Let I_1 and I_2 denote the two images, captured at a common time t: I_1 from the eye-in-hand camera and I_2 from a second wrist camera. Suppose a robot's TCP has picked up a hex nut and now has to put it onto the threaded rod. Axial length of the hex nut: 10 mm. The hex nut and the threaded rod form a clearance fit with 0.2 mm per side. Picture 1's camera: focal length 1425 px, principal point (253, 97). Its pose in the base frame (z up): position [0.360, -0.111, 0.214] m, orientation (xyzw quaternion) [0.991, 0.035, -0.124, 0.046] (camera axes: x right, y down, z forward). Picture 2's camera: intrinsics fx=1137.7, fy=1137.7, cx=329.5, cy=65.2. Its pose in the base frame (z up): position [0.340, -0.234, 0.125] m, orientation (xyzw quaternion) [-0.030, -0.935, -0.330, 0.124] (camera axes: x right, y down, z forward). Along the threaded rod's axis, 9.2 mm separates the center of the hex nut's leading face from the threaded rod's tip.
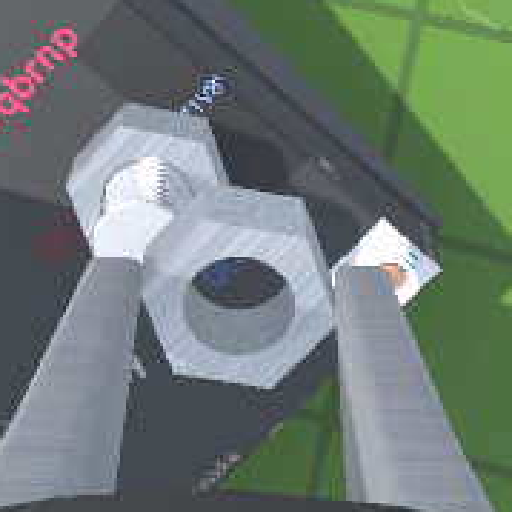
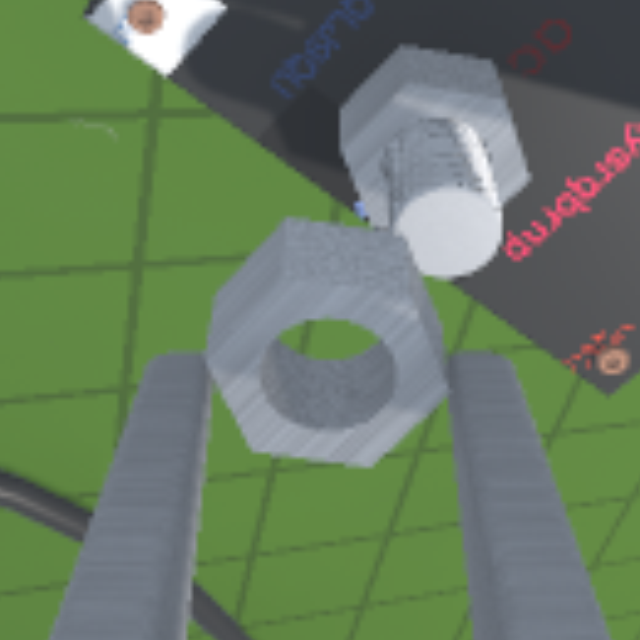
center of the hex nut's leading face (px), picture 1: (239, 263)
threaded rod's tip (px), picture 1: (140, 244)
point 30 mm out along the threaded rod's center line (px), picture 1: (117, 364)
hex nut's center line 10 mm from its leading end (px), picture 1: (238, 306)
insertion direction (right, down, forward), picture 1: [0.00, -0.31, 0.95]
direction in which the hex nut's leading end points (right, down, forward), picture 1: [-0.01, -0.36, 0.93]
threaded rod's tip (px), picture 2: (447, 234)
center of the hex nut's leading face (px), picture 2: (329, 308)
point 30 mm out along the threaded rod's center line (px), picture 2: (481, 450)
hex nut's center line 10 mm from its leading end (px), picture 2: (328, 374)
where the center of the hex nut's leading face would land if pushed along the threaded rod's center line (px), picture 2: (329, 252)
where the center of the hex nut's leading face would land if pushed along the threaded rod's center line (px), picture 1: (239, 231)
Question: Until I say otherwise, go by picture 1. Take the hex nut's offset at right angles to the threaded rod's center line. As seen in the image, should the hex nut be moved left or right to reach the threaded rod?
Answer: Left
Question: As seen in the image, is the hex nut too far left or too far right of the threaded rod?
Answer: Too far right
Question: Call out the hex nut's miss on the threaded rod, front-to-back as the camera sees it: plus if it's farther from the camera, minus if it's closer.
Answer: -3.2 mm
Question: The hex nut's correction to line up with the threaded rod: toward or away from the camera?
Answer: Away
